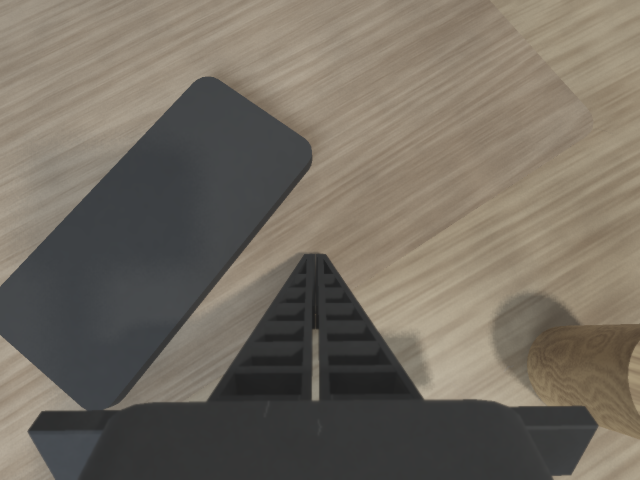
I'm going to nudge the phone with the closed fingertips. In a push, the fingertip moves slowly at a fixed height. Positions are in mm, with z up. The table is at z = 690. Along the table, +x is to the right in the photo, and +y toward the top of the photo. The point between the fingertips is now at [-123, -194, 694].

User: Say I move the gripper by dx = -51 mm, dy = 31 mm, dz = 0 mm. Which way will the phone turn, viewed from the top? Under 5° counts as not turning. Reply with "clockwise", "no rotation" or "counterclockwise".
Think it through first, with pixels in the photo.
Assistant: The push goes from [315, 264] to [199, 194].
In the photo, it goes mostly left.
The center of mass is at [161, 228].
The push's line passes above the center of mass.
Pushing left, above the center of mass, turns it counterclockwise.
Answer: counterclockwise
